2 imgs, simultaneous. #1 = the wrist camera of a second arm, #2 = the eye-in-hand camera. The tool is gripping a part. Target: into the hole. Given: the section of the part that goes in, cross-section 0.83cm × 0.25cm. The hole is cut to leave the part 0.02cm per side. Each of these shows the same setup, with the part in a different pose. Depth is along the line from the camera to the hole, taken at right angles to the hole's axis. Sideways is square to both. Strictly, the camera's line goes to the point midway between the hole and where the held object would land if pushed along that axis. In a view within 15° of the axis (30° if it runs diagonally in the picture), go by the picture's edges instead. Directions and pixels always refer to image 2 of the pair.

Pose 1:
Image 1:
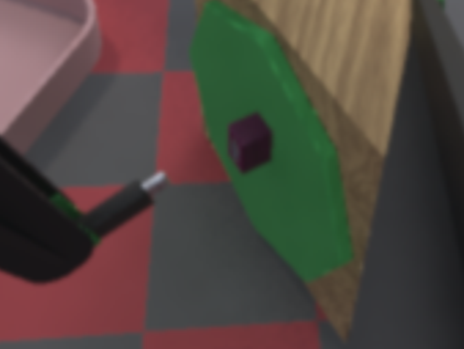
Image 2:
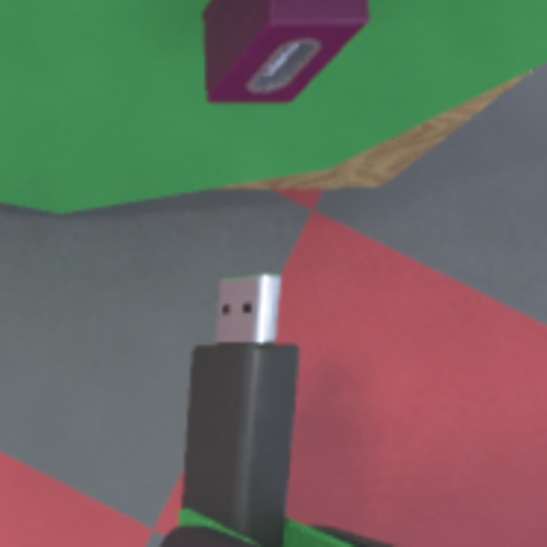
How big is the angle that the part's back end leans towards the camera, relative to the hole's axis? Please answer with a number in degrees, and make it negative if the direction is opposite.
-15

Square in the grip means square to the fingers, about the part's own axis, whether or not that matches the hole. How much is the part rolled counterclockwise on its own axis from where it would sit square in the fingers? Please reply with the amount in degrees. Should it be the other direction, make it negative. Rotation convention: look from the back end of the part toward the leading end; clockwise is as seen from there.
-10

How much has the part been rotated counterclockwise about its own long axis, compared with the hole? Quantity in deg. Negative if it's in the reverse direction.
-10

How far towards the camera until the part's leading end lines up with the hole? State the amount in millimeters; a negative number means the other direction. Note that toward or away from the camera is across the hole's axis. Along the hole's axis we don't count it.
+1

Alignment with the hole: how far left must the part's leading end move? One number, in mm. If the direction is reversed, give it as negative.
-4

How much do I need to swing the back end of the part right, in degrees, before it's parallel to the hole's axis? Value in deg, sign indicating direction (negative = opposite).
+7
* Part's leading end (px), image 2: (249, 276)

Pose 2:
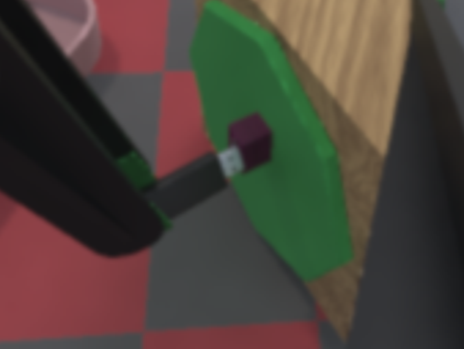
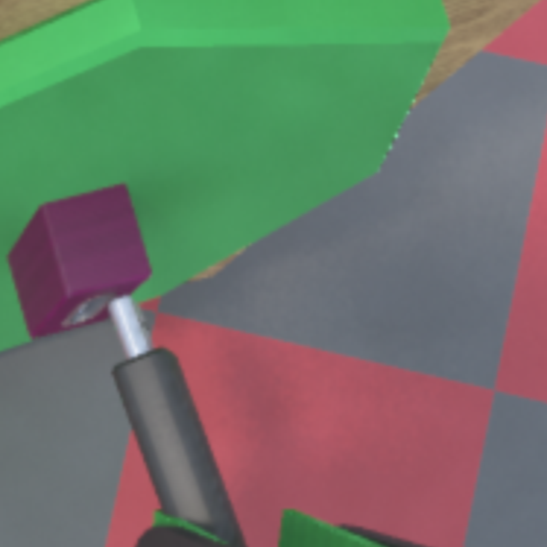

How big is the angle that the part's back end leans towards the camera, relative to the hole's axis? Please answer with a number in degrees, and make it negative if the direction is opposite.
-2

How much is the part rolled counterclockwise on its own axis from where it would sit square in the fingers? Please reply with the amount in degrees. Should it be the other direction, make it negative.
+30

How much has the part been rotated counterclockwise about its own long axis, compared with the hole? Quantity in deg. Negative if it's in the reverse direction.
+30

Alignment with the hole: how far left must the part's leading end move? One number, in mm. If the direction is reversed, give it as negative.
+4

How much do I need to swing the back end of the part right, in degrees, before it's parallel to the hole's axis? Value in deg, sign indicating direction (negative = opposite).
-4
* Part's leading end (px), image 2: (122, 302)

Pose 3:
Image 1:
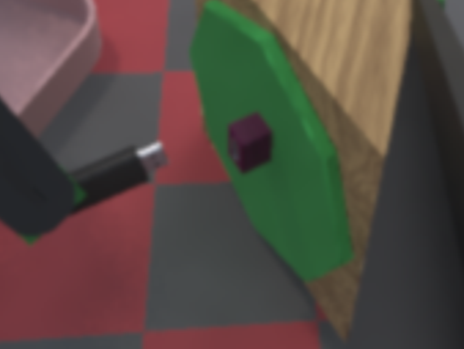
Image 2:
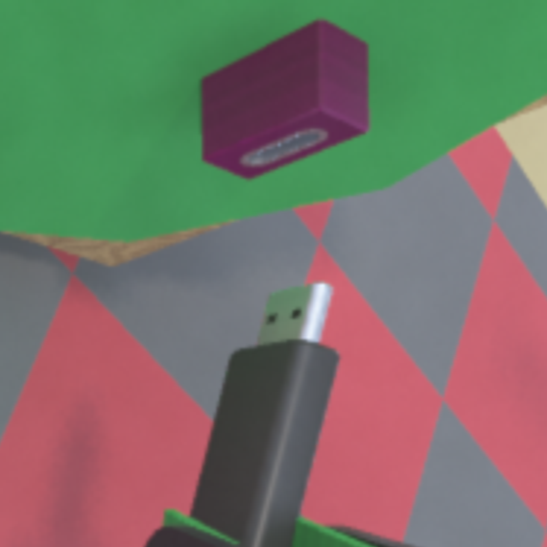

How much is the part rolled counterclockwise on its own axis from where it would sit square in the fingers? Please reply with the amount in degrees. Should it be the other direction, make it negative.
-16

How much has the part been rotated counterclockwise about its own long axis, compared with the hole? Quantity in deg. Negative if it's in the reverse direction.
+15

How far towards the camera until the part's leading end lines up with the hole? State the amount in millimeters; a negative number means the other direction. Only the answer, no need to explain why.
-8

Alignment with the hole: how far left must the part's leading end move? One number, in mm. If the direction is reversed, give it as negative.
+2

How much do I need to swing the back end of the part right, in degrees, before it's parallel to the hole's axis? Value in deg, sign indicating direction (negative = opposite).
+14
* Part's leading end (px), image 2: (300, 290)

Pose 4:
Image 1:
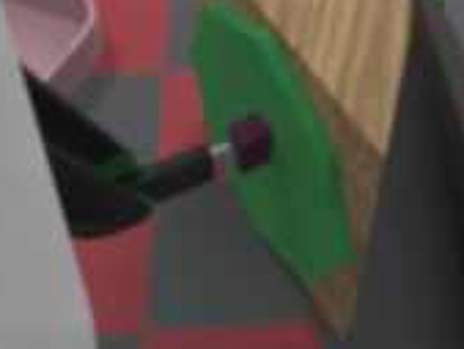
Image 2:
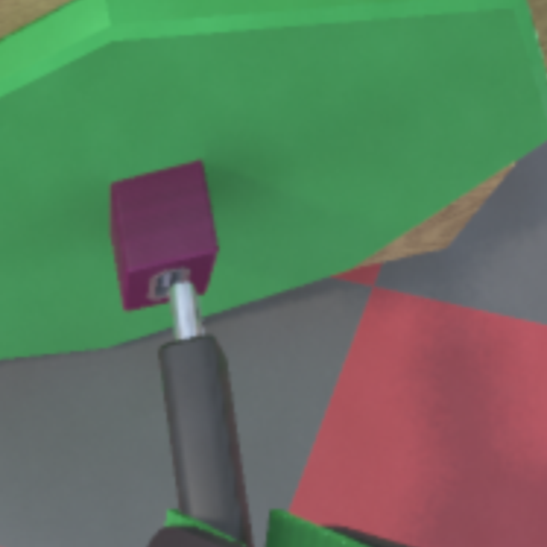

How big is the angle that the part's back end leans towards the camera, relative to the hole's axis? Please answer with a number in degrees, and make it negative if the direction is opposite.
+2

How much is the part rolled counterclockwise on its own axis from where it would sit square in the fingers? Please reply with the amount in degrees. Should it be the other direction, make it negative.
+31

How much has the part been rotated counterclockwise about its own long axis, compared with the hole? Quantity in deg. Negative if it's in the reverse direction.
+12

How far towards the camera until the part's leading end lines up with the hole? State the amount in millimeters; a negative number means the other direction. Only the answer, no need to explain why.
-1

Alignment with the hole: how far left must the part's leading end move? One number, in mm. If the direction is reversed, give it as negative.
+1

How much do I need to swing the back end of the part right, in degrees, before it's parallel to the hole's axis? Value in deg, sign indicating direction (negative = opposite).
+2
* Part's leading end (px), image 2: (184, 292)

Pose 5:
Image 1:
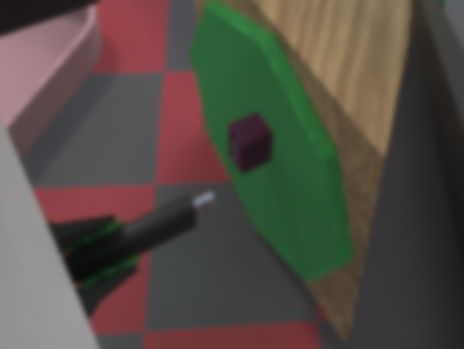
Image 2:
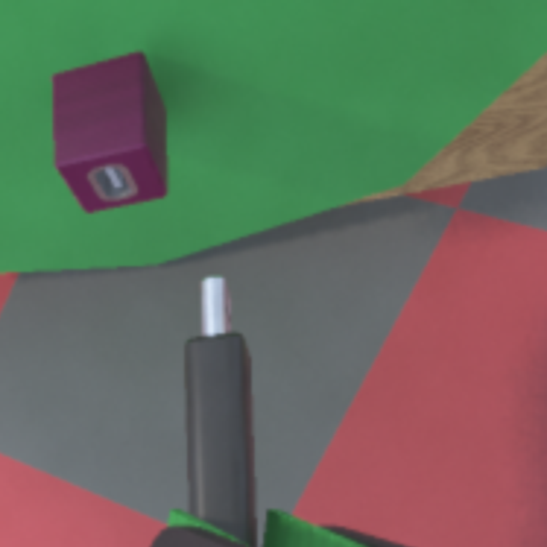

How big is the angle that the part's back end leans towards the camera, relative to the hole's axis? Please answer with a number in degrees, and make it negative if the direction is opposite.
0

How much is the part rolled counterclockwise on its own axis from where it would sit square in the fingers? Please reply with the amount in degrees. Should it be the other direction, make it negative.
+29

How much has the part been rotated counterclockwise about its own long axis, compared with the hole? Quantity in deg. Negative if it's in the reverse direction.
-1

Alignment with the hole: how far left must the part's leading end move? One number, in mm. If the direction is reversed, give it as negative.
+11

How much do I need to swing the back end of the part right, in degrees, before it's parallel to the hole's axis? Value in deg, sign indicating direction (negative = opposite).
0
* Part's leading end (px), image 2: (215, 286)

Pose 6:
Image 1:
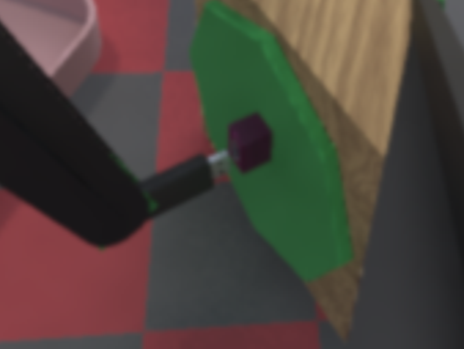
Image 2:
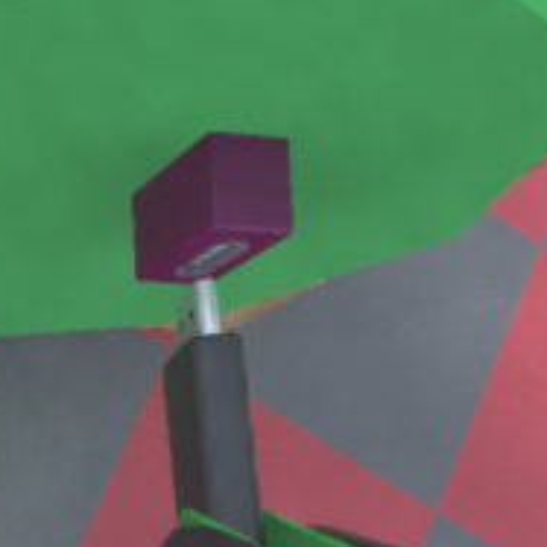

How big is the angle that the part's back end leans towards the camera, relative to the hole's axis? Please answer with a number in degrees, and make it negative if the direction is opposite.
0

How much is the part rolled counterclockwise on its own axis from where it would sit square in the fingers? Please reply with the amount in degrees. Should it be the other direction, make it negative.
+5

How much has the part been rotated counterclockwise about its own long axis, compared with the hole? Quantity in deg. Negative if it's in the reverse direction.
+16

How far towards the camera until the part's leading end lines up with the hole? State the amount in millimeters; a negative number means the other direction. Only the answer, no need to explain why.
+3

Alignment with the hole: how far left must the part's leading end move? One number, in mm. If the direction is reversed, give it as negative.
-2

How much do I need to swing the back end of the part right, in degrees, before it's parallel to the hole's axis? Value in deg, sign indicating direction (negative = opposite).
-3
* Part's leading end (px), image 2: (194, 291)
